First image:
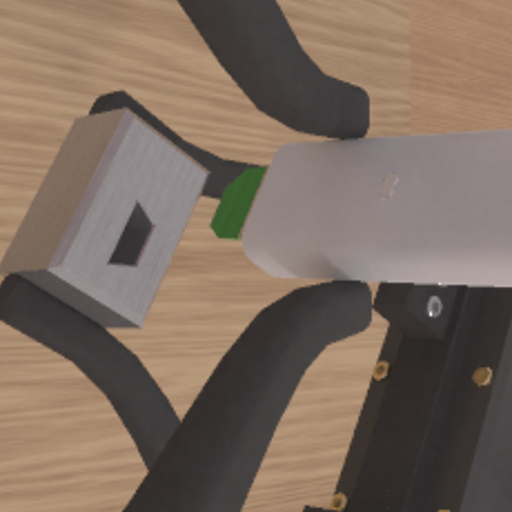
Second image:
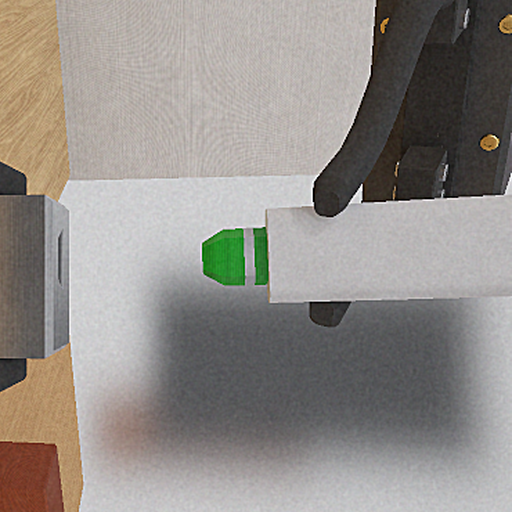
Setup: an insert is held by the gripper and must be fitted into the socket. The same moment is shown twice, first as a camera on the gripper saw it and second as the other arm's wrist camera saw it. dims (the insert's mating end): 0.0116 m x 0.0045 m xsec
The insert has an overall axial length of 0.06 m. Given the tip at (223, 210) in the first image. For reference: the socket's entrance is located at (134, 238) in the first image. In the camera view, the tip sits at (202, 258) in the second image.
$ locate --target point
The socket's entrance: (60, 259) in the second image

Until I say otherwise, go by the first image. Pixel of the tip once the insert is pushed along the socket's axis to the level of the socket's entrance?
(110, 222)
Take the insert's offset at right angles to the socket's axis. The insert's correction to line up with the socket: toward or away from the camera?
Away
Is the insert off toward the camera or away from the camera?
toward the camera
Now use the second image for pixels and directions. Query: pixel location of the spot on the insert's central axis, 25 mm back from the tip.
(333, 253)
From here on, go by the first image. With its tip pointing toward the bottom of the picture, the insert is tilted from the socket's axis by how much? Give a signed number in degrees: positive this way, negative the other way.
-3
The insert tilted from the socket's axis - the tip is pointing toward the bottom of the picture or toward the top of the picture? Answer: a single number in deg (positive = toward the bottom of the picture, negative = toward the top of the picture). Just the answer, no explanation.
-3
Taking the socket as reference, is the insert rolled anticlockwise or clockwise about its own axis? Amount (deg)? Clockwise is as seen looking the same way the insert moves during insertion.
1° anticlockwise
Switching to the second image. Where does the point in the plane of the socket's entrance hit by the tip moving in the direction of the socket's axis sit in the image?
(65, 259)
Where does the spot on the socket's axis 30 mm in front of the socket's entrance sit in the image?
(213, 258)
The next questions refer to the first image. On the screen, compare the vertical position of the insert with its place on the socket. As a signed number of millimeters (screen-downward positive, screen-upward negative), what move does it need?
+3 mm
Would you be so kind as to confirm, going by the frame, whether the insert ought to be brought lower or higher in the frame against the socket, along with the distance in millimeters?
Lower, 3 mm
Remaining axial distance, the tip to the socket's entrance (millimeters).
28 mm
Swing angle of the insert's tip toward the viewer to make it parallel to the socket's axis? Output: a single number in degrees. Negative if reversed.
-1
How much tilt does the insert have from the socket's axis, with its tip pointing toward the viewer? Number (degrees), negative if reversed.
1
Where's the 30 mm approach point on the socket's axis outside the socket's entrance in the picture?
(256, 227)
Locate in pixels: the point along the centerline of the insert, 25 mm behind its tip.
(351, 209)
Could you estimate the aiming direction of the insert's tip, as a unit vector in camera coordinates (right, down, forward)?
[-0.79, 0.03, 0.61]
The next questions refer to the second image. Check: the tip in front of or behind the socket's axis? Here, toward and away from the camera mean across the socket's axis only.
Behind
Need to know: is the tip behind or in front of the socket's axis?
Behind
